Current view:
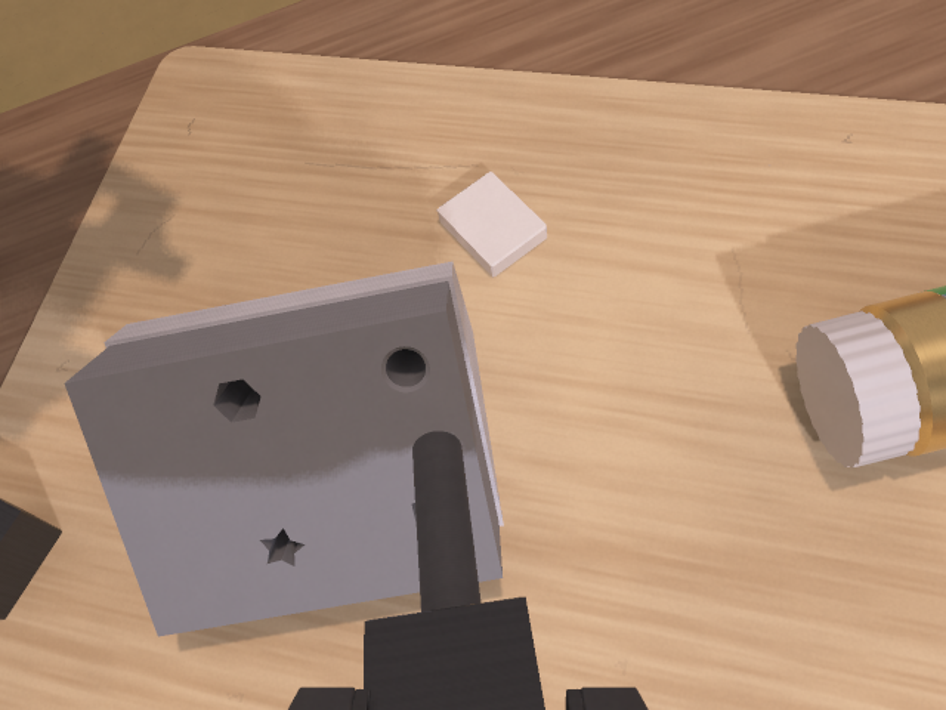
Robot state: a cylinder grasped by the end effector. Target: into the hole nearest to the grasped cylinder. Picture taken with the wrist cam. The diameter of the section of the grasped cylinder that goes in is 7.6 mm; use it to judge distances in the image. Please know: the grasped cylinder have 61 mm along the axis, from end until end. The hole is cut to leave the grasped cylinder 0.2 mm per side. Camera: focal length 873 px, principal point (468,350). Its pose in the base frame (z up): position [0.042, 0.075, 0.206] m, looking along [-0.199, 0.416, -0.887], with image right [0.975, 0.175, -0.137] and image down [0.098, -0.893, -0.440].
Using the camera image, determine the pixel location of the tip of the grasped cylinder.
(437,449)

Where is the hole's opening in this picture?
(405,369)

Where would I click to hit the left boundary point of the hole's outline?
(385,367)

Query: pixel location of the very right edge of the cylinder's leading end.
(461,450)

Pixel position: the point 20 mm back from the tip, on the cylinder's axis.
(446,550)

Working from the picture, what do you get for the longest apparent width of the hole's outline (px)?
41

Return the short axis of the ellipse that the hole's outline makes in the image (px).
38

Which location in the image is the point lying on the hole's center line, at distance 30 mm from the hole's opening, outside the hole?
(393,432)

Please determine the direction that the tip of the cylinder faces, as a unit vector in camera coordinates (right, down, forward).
[-0.09, -0.58, 0.81]

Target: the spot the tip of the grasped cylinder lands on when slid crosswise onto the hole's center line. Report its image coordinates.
(388,460)

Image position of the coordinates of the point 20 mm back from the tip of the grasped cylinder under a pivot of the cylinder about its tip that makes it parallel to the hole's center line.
(432,515)

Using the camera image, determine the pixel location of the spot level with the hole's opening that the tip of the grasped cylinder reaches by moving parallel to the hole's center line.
(443,361)

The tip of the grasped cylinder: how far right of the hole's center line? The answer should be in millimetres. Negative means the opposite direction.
7

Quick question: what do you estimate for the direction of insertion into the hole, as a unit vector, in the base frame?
[-0.22, 0.68, -0.70]

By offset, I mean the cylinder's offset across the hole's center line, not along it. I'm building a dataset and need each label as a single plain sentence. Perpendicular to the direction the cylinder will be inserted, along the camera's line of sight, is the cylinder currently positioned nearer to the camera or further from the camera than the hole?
It is positioned nearer to the camera.

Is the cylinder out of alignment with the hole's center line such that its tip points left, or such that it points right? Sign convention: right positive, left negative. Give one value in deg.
-7

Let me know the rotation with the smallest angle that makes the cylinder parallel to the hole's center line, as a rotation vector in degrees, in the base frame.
[-16, -7, -1]

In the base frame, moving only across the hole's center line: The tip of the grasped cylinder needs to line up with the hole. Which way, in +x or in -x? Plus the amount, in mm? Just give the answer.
7 mm -x

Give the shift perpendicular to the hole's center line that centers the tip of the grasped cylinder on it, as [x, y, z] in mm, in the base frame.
[-7.3, -2.6, -0.2]

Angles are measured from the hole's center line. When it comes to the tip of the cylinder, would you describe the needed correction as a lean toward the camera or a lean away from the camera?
Away
